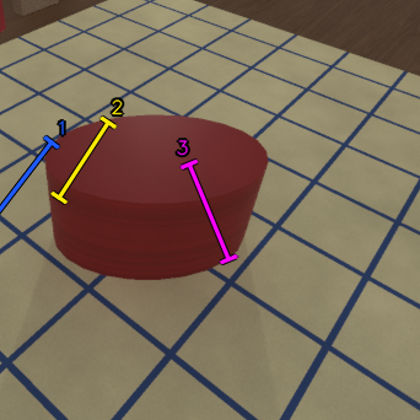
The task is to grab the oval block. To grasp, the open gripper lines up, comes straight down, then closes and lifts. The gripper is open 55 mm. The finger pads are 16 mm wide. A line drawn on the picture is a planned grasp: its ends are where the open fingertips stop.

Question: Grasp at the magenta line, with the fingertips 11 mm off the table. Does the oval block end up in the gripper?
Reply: Yes
